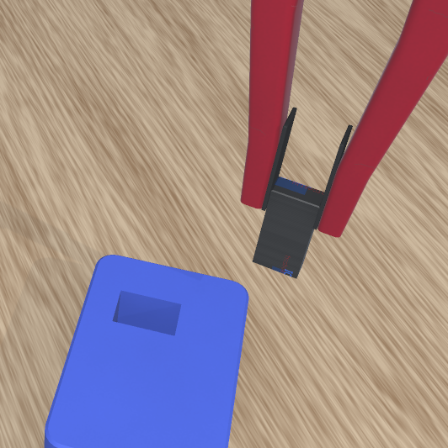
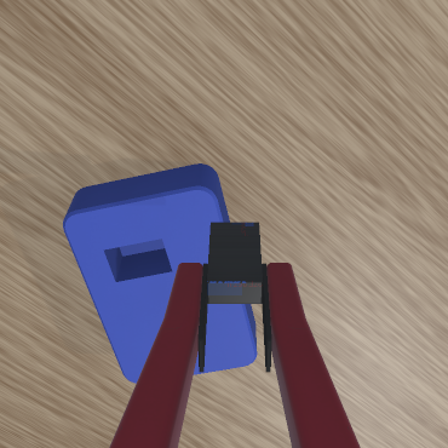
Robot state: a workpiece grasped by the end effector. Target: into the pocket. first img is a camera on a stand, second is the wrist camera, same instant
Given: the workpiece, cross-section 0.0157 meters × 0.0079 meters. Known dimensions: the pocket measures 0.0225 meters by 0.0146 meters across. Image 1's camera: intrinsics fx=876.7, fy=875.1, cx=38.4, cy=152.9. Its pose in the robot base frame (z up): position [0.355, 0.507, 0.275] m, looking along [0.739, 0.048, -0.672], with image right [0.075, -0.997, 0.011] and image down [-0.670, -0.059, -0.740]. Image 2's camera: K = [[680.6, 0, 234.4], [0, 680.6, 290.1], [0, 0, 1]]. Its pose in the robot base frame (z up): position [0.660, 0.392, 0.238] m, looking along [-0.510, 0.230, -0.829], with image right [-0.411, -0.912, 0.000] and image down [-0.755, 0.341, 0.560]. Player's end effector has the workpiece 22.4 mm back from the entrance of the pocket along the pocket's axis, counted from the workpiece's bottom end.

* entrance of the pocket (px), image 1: (147, 312)
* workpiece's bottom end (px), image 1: (277, 263)
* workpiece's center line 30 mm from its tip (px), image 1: (295, 202)
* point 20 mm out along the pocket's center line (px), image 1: (152, 276)
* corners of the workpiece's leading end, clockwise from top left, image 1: (259, 247), (302, 264), (296, 279), (252, 262)
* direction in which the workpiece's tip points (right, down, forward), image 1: [-0.01, 0.74, 0.67]
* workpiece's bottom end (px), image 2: (234, 232)
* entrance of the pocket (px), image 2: (138, 260)
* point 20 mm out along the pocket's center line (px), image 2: (131, 290)
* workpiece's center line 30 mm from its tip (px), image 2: (234, 282)
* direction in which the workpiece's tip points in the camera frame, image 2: [0.00, -0.56, 0.83]
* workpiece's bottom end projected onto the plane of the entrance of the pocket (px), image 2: (234, 201)
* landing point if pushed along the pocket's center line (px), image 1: (265, 303)
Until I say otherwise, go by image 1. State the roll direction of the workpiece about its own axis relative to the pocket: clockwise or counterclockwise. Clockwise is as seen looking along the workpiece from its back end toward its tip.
clockwise
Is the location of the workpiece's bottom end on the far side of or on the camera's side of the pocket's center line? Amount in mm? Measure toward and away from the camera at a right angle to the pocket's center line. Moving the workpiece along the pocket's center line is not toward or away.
far side, 17.7 mm
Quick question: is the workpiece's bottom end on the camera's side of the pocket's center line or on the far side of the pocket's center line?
far side
